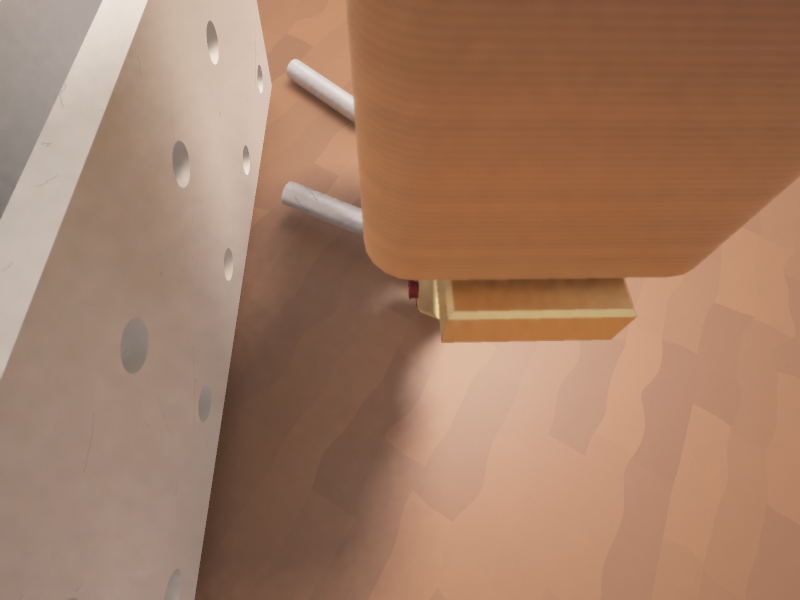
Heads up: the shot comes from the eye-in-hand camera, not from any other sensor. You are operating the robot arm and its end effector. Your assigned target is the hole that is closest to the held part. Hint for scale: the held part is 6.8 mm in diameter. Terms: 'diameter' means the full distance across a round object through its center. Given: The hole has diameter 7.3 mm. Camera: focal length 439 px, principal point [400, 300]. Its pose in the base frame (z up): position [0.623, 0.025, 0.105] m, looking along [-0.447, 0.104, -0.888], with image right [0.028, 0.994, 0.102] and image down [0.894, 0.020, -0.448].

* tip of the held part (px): [288, 193]
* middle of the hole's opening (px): [246, 160]
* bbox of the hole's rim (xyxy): [242, 145, 249, 175]
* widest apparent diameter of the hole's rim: 30 px
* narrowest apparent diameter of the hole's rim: 7 px
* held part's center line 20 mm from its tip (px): [353, 219]
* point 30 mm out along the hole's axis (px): [364, 166]
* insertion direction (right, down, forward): [-0.99, -0.02, -0.10]
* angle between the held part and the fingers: 91°
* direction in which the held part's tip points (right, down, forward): [-0.91, -0.39, 0.16]
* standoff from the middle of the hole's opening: 9.6 mm
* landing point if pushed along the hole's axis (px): [252, 191]
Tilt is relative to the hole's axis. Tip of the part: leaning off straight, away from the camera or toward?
Away
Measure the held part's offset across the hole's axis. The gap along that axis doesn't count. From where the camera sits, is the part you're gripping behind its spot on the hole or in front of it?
Behind
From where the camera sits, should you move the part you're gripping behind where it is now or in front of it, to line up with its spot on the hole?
In front
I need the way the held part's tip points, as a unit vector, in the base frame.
[-0.44, -0.89, -0.06]
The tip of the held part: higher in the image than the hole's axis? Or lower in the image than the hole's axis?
lower
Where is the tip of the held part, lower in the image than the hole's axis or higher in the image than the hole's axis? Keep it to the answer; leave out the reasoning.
lower
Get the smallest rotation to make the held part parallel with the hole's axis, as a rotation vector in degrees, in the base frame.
[-4, 0, 26]
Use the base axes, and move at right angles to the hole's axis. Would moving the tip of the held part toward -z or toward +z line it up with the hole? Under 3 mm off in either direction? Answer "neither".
+z
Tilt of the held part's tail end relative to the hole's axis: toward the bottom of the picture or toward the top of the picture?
down
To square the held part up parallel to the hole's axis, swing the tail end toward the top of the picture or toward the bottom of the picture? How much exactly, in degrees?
up, 17°
